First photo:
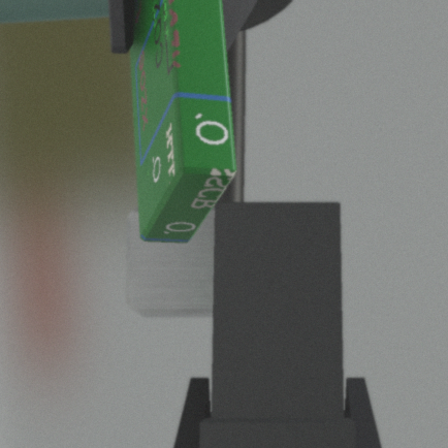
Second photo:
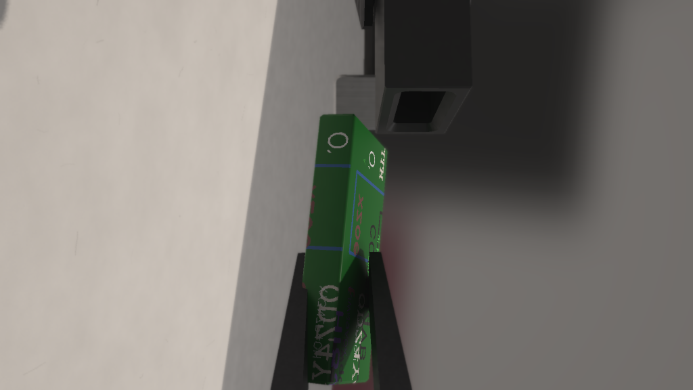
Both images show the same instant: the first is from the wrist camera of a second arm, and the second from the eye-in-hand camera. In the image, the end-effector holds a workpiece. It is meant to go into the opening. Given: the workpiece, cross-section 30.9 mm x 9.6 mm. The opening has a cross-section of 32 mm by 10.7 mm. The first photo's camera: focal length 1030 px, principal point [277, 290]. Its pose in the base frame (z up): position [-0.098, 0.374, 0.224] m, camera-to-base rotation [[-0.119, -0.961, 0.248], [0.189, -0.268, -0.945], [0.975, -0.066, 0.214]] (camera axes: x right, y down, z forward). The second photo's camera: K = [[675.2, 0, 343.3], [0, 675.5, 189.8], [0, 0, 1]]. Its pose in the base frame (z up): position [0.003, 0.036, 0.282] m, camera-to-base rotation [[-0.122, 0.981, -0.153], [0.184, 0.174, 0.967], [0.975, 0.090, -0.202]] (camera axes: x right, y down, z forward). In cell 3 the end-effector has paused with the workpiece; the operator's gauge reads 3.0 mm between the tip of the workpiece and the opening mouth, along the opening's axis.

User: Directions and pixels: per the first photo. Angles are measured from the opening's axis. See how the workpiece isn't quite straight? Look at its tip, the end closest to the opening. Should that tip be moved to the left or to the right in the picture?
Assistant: Left

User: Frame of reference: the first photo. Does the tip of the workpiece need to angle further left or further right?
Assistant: Further left

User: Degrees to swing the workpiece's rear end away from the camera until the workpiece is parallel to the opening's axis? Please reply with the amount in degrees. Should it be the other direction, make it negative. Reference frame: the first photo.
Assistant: -2.7

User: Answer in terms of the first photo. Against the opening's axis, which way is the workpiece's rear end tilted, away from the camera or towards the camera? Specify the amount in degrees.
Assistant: 2.7 degrees away

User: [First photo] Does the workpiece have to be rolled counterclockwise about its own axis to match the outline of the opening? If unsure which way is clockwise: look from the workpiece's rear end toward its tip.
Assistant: no

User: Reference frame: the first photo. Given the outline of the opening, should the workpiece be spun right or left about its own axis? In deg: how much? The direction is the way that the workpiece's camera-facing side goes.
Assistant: 19.2 degrees left

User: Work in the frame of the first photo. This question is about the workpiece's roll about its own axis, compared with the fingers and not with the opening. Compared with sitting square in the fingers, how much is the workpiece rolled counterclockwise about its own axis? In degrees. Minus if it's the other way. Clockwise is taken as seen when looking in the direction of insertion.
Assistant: 19.1

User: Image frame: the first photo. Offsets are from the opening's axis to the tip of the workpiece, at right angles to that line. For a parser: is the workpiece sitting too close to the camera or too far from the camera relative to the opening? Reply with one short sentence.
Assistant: It is too close to the camera.

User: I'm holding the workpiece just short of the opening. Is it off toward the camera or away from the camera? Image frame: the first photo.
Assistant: It's off toward the camera.

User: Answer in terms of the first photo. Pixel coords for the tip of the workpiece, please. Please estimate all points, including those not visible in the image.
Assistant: [185, 211]

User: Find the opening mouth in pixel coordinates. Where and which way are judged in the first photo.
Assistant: [277, 242]

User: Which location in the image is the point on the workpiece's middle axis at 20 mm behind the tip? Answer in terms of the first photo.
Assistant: [178, 106]

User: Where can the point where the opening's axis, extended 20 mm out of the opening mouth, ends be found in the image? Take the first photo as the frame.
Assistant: [277, 138]

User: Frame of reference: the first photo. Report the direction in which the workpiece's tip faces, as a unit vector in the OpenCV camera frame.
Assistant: [0.09, 0.95, -0.31]

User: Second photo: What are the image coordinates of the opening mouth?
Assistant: [418, 113]

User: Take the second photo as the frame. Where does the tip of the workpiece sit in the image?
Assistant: [356, 132]

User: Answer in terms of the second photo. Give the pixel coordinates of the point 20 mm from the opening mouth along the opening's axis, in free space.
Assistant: [419, 190]

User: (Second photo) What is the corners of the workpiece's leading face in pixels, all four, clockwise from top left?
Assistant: [322, 114], [353, 113], [385, 148], [358, 148]

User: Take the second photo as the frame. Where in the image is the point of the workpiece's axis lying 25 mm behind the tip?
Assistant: [347, 224]

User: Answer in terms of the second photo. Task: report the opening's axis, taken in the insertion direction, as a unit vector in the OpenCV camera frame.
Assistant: [0.00, -0.98, 0.18]

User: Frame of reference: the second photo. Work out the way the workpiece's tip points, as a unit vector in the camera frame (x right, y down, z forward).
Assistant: [0.09, -0.97, 0.22]

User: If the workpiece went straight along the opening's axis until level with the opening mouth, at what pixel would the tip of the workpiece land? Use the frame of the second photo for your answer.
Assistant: [356, 121]

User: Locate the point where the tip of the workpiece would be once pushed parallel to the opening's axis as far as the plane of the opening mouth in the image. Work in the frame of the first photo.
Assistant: [184, 227]

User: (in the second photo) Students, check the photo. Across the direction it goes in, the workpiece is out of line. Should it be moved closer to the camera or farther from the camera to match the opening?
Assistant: Closer
